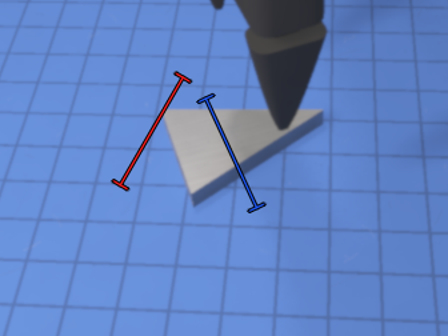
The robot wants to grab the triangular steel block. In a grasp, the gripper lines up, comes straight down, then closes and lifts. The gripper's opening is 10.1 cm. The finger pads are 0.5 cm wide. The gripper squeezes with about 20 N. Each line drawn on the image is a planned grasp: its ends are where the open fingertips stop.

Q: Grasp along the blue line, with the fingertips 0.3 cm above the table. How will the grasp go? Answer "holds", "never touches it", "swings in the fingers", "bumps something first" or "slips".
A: holds
